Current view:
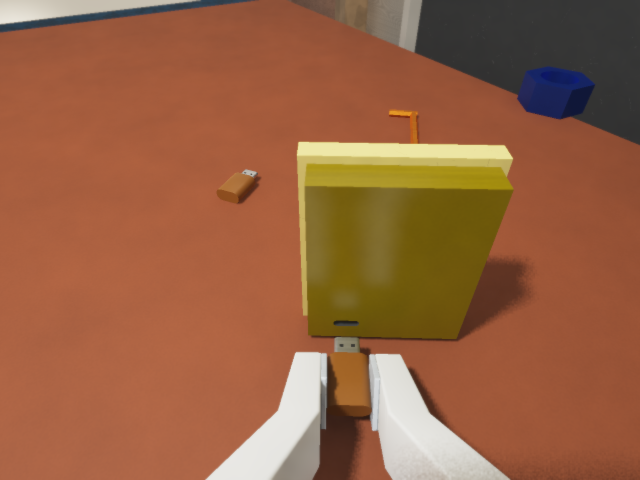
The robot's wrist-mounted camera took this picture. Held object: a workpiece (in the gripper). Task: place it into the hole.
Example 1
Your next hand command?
It's lined up and straight, so slide it straight in.
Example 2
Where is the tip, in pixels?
[346, 338]
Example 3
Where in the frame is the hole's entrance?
[346, 323]
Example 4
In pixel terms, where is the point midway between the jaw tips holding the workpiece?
[347, 377]
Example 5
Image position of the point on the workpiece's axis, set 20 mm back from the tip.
[348, 397]
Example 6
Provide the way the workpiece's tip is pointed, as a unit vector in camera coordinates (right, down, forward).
[0.02, -0.66, 0.75]
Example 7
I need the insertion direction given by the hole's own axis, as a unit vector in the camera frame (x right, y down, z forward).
[0.03, -0.66, 0.75]
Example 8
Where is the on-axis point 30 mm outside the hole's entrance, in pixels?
[348, 409]
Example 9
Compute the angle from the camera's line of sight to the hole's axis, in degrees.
53.1°
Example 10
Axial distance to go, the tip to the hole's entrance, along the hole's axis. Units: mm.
6 mm
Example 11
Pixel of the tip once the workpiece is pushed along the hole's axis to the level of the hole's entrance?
[346, 323]
